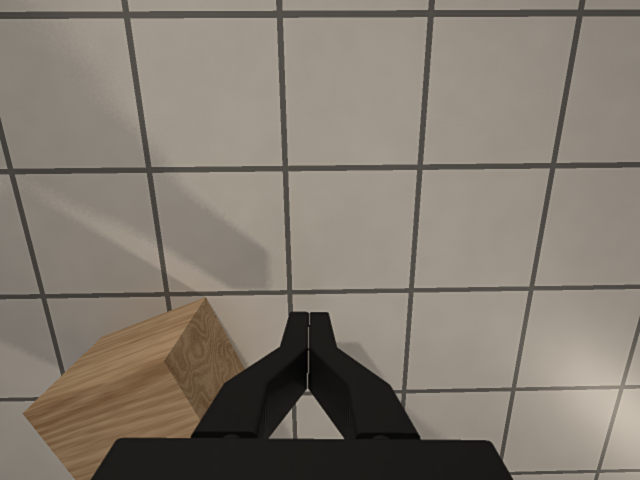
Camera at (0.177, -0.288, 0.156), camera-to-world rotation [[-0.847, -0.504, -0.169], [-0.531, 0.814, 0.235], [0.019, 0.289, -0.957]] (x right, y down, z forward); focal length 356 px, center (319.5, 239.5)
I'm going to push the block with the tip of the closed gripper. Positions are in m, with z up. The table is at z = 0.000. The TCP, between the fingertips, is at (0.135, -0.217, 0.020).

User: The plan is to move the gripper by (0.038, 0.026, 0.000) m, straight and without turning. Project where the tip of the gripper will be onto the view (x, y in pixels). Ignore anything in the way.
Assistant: (201, 336)

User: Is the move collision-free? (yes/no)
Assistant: no

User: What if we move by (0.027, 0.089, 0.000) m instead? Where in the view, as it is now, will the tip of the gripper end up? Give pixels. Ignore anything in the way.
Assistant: (163, 445)

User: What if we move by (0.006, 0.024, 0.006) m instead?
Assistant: (268, 375)

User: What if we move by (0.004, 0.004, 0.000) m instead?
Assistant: (295, 334)

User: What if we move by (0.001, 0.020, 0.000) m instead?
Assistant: (282, 363)
